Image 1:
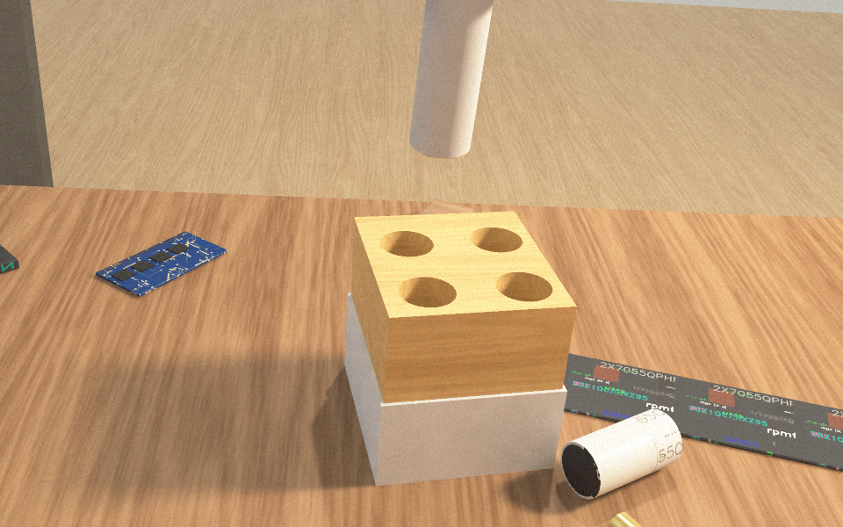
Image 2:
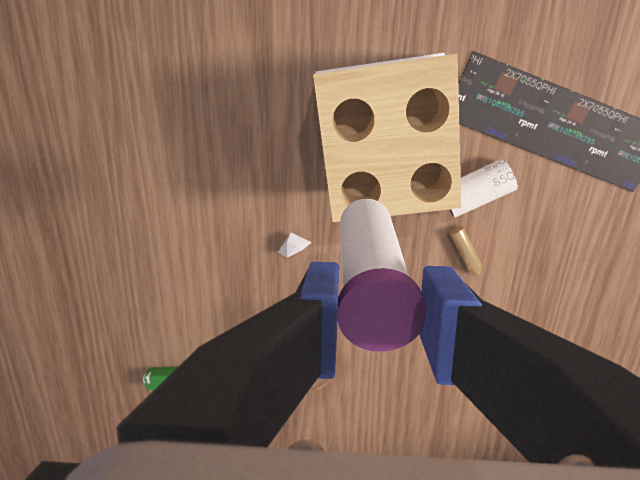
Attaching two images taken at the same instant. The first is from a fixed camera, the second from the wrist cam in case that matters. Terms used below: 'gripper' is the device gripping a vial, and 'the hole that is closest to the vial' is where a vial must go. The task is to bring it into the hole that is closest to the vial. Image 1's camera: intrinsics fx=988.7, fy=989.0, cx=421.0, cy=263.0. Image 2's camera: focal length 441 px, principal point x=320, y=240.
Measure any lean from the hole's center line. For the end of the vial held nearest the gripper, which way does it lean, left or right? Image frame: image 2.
right

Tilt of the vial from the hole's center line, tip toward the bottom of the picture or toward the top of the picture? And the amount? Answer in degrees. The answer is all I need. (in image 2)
Up, 5°

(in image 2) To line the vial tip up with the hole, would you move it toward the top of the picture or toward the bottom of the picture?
Down

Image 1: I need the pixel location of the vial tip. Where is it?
x=439, y=145

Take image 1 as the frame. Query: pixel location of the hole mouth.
x=427, y=291

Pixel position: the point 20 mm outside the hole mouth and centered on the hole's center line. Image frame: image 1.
x=430, y=249

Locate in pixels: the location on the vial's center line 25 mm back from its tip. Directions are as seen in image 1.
x=447, y=85

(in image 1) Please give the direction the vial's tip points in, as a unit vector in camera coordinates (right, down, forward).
[-0.11, 0.82, 0.56]

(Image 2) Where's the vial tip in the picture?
x=365, y=221

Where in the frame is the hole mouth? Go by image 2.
x=360, y=191

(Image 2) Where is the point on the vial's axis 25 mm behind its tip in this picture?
x=369, y=245

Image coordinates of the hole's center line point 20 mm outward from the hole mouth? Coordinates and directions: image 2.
x=361, y=200

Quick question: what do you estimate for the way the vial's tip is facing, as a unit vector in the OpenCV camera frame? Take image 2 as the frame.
[0.02, -0.44, 0.90]

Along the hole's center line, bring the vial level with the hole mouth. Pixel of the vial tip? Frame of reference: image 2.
x=361, y=187

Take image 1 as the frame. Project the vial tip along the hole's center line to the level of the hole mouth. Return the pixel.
x=427, y=289

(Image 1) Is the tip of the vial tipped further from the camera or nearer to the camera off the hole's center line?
Further

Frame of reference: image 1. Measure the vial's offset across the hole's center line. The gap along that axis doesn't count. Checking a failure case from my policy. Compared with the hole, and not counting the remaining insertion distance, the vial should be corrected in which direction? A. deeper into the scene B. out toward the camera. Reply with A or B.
B

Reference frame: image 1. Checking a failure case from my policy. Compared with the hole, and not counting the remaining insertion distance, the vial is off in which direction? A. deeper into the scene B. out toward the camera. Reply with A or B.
A
